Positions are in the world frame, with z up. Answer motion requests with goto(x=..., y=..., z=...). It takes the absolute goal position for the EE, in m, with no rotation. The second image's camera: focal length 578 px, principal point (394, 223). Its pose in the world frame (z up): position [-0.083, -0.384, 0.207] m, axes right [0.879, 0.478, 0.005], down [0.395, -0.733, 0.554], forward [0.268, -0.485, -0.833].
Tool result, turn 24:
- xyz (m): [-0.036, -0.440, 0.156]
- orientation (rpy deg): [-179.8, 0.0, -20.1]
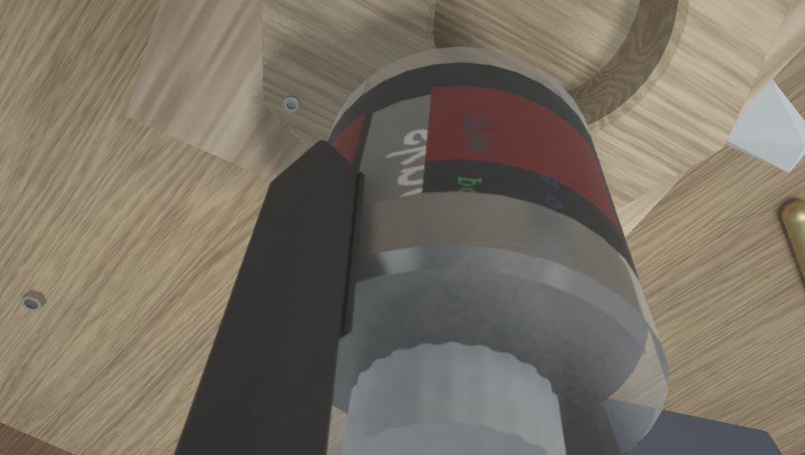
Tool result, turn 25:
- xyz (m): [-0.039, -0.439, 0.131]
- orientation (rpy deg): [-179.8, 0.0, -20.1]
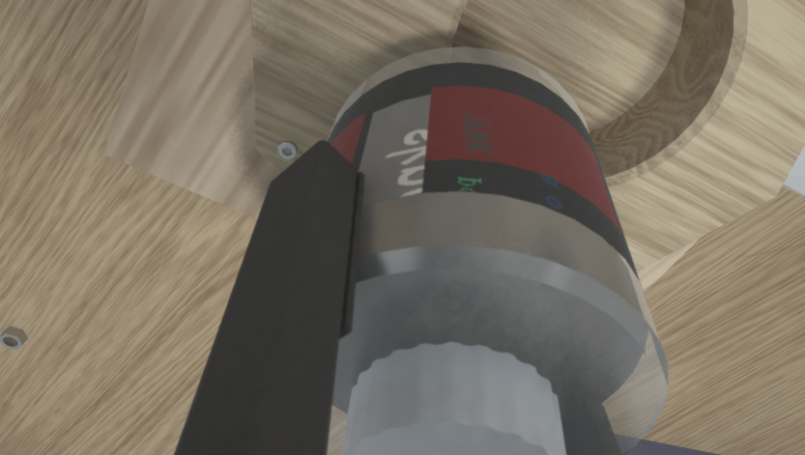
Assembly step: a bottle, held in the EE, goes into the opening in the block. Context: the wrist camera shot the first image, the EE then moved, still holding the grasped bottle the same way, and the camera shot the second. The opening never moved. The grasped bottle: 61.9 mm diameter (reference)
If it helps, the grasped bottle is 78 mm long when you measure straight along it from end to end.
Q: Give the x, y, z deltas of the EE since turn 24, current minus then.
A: [-0.003, 0.001, -0.025]

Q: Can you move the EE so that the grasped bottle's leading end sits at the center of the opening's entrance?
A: goto(x=-0.023, y=-0.405, z=0.123)

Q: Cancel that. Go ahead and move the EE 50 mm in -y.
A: goto(x=-0.039, y=-0.489, z=0.131)
